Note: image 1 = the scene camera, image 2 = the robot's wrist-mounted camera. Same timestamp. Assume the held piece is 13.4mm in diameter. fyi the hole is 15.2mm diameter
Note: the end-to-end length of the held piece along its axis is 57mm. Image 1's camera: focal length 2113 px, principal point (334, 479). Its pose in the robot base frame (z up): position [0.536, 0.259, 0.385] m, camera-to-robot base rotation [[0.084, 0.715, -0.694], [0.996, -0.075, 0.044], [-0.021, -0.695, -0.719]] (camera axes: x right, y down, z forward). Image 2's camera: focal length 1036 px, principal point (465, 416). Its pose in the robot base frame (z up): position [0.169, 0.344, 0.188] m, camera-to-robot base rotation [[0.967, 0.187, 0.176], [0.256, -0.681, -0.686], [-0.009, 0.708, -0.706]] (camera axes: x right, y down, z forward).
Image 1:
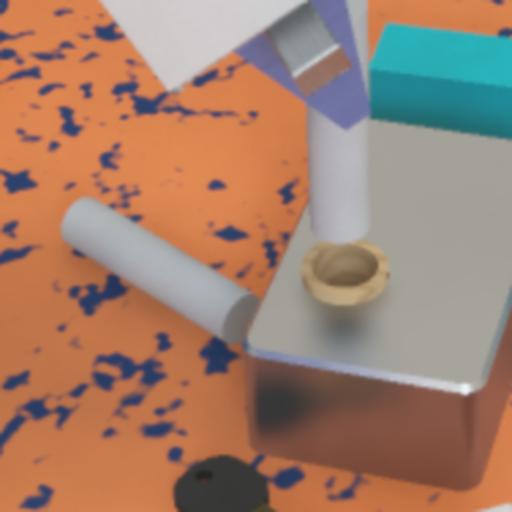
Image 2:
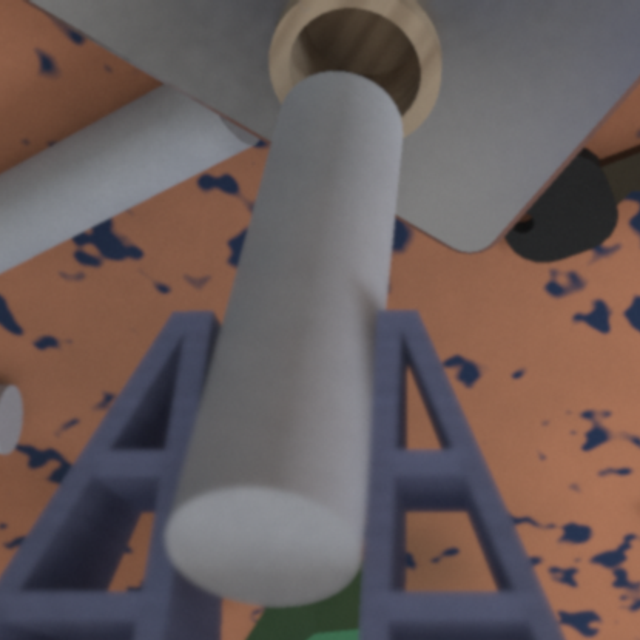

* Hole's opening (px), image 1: (344, 265)
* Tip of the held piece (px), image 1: (340, 224)
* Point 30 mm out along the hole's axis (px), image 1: (342, 158)
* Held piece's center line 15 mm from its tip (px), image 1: (339, 170)
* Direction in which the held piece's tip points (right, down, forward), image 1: [0.02, 0.69, 0.72]
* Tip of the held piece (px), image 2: (340, 129)
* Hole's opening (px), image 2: (355, 72)
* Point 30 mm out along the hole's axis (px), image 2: (328, 222)
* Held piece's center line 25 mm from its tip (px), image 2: (315, 270)
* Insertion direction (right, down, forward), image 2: [0.01, -0.71, 0.71]
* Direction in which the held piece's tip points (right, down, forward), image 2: [0.01, -0.71, 0.71]
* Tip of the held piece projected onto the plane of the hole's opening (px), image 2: (350, 77)
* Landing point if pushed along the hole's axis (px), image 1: (341, 264)
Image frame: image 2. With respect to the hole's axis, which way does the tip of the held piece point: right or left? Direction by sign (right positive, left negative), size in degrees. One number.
0
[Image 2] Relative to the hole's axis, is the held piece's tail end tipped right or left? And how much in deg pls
0°
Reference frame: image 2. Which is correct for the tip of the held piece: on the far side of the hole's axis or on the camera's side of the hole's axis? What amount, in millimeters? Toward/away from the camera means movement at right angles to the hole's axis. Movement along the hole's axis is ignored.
0.8 mm to the far side
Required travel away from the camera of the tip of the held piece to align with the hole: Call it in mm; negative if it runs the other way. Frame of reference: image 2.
-0.8
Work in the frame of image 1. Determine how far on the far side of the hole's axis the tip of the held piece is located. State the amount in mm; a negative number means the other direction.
0.4
